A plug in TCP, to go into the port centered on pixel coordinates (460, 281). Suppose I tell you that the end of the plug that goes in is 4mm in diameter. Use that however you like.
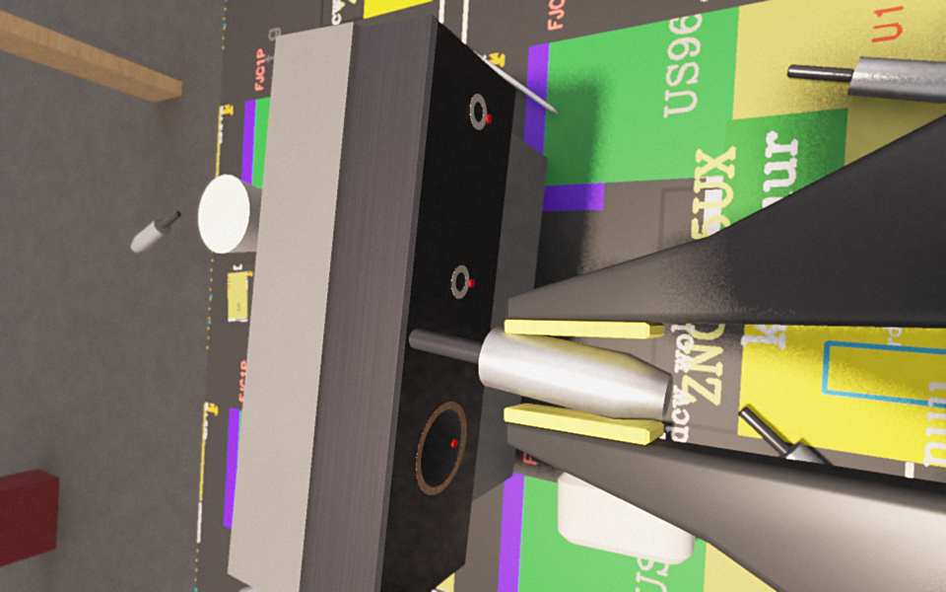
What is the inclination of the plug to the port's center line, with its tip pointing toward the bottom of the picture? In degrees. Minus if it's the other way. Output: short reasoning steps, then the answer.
Tip at (413, 337)
30 mm back along its center line: (555, 370)
If it were straight, that would be at (556, 362)
The difference has a component of 8.2 px toward the bottom of the picture
At about 5.87 px/mm, that's 8.2 / 5.87 = 1.4 mm
Its back end leans asin(1.4 / 30) = 3° that way, so its tip points toward the top of the picture
Answer: -3
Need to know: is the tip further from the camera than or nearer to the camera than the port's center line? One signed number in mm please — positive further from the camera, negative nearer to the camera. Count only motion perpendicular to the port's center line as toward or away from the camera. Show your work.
Tip at (413, 337), port at (460, 281)
Gap along the axis ≈ 3.7 mm
Pushed straight in, it lands at (398, 335)
Its miss has a component of 54.2 px nearer to the camera
Scale that way ≈ 2.52 px/mm
Offset = 54.2 / 2.52 = 21.5 mm
Answer: -21.5
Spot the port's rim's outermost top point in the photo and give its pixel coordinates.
(461, 272)
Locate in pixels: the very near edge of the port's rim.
(455, 280)
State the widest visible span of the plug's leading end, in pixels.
14 px
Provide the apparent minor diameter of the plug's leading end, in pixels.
8 px
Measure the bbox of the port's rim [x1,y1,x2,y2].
[455, 272, 465, 291]
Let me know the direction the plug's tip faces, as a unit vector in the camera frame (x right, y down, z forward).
[-0.86, -0.16, 0.48]
